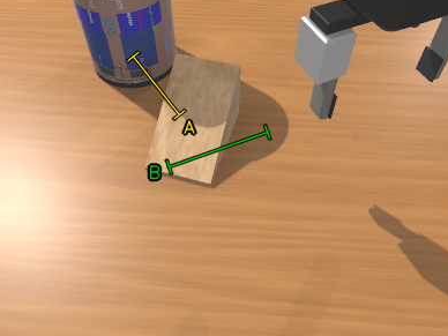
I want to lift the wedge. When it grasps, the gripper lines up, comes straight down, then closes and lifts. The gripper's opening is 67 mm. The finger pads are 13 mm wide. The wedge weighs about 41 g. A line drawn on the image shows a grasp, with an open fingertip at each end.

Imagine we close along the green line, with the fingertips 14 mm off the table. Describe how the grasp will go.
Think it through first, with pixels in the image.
Open fingertips: [169, 166] and [267, 132]
Way in: clear.
The fingers overlap it by 6 mm from their tips.
They meet a corner or a slope.
That's too steep for friction to hold.
Answer: It slips out of the fingers as they lift.
